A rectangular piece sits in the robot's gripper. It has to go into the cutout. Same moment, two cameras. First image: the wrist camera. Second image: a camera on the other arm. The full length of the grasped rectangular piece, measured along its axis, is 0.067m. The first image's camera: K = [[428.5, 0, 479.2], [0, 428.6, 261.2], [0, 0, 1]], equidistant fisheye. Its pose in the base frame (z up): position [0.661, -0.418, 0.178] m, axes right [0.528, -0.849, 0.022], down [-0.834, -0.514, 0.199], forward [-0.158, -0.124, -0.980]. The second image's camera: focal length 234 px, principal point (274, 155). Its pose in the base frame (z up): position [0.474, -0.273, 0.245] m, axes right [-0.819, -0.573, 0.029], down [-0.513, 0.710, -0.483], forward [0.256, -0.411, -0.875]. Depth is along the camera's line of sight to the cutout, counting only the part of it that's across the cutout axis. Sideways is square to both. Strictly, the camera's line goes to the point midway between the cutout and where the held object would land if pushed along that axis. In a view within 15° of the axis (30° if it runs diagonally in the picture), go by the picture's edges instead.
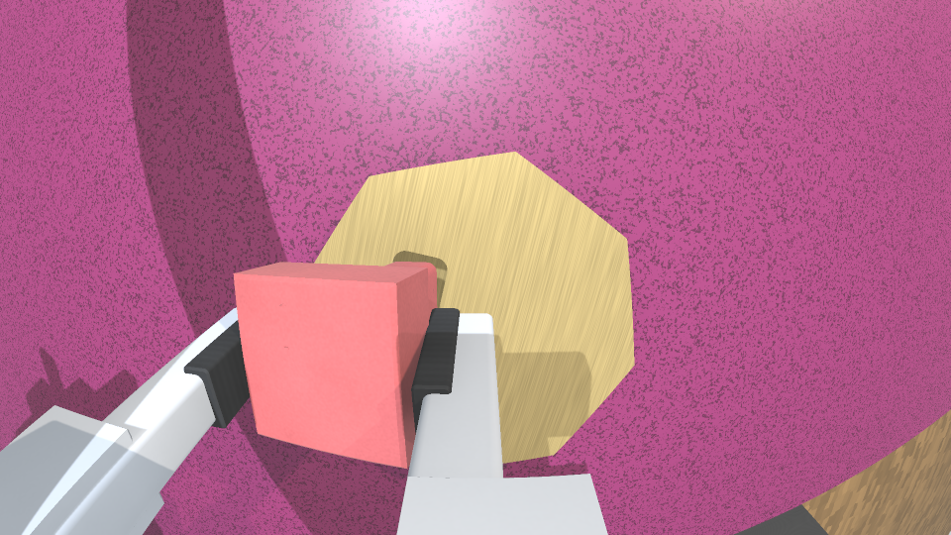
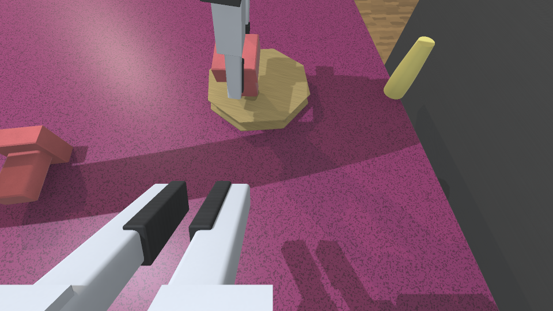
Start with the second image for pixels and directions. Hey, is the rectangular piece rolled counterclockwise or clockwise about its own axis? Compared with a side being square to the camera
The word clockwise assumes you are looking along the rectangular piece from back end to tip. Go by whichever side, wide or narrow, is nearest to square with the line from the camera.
Clockwise
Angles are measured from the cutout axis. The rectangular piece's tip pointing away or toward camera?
away
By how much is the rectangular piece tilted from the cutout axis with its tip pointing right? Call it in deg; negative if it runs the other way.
6
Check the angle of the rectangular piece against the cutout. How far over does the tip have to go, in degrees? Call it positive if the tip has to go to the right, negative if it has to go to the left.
-6°
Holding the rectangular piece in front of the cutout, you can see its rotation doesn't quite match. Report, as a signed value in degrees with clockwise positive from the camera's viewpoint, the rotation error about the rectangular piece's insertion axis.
-14 degrees
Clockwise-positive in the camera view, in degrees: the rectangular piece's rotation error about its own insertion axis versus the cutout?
-14°
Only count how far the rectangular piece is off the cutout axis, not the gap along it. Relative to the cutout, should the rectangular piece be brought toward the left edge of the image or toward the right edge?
It should be brought toward the left edge.
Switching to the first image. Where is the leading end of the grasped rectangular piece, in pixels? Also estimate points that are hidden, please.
(414, 302)
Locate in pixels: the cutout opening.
(413, 296)
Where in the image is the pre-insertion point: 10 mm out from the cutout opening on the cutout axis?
(409, 305)
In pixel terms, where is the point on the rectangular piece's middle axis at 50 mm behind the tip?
(347, 348)
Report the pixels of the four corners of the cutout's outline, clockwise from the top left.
(395, 248), (449, 260), (431, 342), (379, 330)
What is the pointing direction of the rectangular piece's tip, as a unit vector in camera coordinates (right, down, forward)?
[0.19, -0.14, 0.97]
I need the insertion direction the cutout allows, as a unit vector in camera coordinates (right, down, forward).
[-0.02, -0.20, 0.98]
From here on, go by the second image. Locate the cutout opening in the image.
(245, 92)
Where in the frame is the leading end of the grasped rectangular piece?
(246, 90)
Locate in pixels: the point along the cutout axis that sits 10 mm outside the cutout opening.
(244, 86)
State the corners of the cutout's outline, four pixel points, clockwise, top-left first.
(236, 84), (260, 90), (255, 101), (230, 95)
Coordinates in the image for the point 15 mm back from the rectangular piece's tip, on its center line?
(244, 83)
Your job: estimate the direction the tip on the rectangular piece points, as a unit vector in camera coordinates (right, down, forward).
[0.04, 0.29, 0.96]
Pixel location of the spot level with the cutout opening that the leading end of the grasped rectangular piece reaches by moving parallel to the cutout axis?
(246, 92)
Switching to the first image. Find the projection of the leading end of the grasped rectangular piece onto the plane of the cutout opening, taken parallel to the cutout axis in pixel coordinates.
(415, 299)
